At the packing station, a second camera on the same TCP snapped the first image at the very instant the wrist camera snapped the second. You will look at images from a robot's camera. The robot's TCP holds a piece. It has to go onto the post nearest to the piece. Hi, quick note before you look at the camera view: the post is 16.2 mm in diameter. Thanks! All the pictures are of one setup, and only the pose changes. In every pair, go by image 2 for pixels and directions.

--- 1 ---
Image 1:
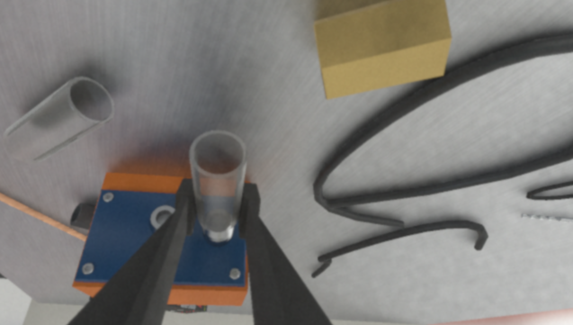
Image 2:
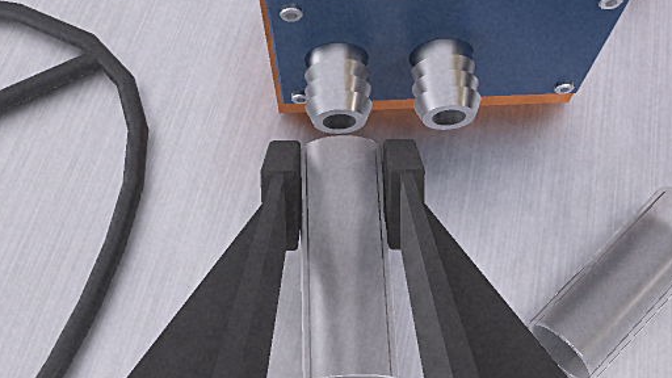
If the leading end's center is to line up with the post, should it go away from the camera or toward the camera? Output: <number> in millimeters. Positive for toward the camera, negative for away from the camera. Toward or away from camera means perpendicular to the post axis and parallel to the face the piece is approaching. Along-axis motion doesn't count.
0.0
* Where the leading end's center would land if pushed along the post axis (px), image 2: [339, 121]
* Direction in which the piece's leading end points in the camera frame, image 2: [-0.03, -0.89, 0.46]

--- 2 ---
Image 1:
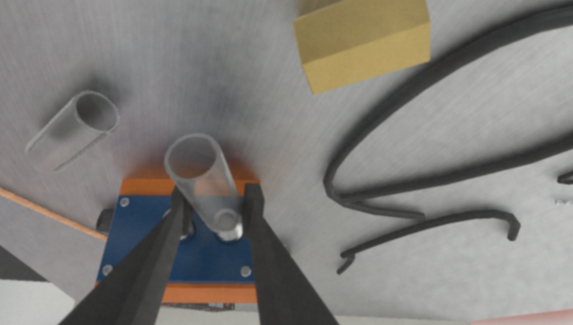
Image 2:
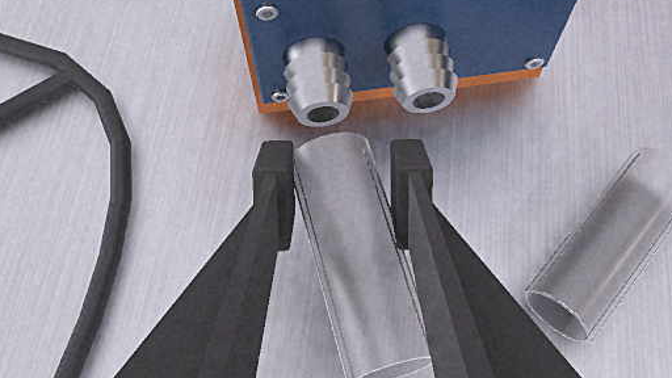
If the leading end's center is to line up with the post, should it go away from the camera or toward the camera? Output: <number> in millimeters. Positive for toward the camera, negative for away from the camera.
-1.6
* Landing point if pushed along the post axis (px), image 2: [322, 111]
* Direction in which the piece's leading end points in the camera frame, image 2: [-0.26, -0.84, 0.48]

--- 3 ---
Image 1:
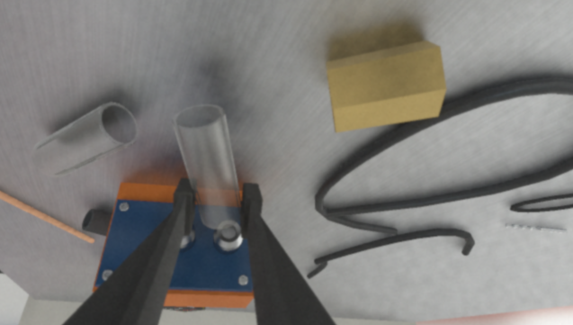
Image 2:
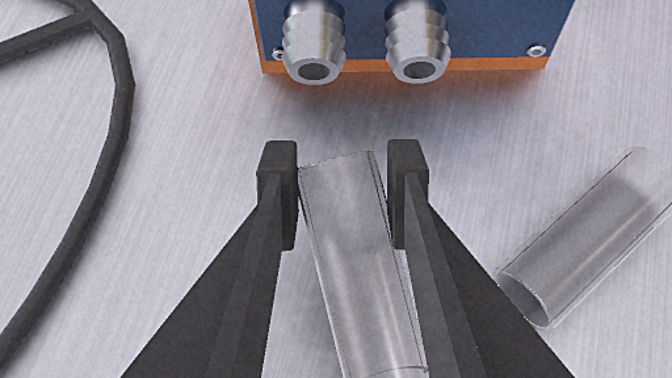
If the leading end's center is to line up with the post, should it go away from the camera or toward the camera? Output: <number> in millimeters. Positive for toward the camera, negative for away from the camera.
-0.8
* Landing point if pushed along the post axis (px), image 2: [332, 70]
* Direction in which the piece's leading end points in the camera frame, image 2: [-0.24, -0.96, 0.10]

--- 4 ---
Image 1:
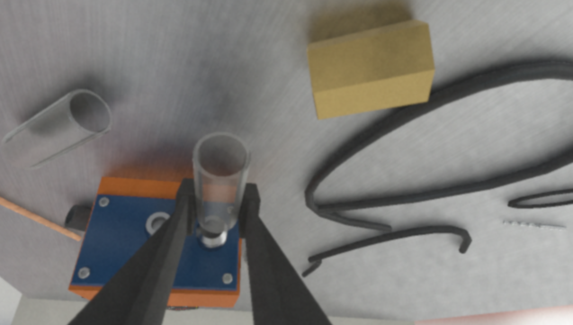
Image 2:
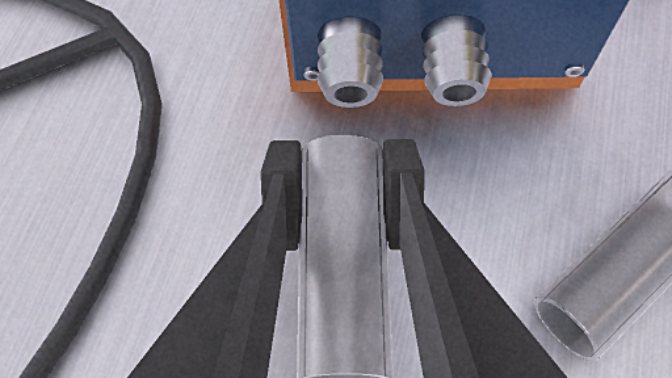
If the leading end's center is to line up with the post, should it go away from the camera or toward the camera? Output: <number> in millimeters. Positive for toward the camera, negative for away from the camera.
1.3
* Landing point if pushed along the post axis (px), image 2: [341, 97]
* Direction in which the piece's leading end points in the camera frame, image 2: [0.00, -0.88, 0.47]
